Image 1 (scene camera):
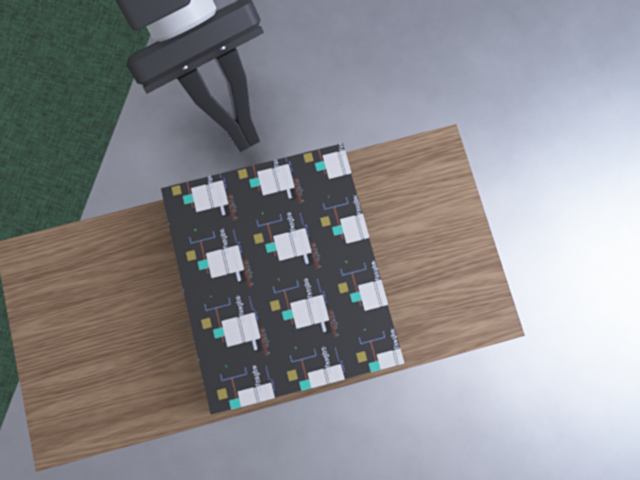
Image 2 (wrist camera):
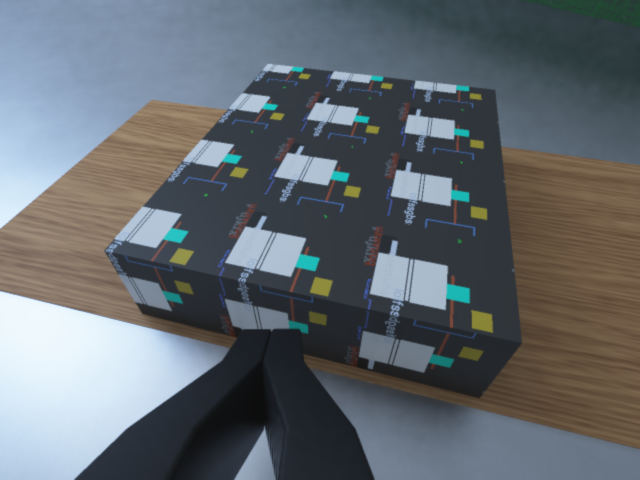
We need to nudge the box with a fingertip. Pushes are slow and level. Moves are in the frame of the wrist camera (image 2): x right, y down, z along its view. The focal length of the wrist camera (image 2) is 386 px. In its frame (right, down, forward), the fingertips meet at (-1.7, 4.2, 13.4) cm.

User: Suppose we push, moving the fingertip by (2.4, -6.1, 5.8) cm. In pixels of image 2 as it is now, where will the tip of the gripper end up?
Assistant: (335, 201)

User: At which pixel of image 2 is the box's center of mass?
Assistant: (344, 185)

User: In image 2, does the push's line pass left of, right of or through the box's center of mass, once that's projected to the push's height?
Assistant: Through it

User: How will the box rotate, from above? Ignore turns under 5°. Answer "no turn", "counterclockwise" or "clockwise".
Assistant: no turn

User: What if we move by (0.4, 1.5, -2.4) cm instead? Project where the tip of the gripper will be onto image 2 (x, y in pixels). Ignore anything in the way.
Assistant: (276, 437)

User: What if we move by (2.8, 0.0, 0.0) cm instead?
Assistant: (352, 360)

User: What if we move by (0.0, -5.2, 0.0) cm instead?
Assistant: (272, 211)

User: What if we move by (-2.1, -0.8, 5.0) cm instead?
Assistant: (240, 309)

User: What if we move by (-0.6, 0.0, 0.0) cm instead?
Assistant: (255, 360)
